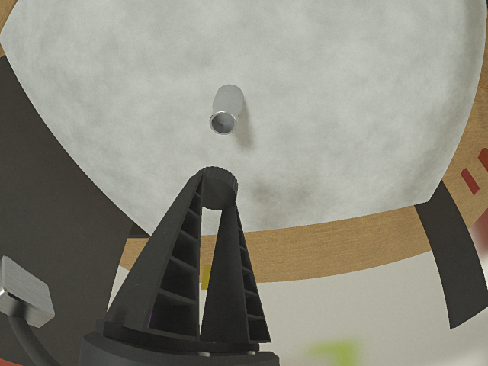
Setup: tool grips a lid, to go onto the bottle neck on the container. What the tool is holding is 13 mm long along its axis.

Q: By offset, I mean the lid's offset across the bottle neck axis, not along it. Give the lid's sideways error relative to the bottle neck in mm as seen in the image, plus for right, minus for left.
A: +5.2 mm
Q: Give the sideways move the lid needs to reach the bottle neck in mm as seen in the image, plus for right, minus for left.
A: -5.2 mm
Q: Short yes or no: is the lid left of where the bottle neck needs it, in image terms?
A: No
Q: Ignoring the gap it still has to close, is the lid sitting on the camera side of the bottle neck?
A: No
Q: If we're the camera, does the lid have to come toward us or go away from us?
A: toward us
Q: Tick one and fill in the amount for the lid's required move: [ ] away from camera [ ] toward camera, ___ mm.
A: Toward camera, 9.5 mm
